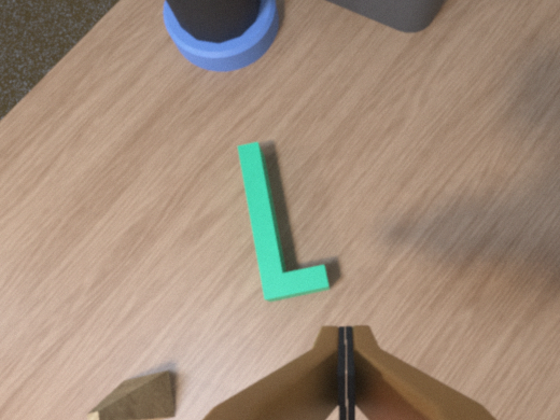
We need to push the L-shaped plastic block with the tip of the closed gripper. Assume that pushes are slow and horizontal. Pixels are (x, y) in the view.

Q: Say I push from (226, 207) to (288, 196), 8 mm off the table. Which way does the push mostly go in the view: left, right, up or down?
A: right

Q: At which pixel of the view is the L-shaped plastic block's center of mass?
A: (272, 234)

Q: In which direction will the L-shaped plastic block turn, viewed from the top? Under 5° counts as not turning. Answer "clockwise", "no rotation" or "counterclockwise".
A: clockwise
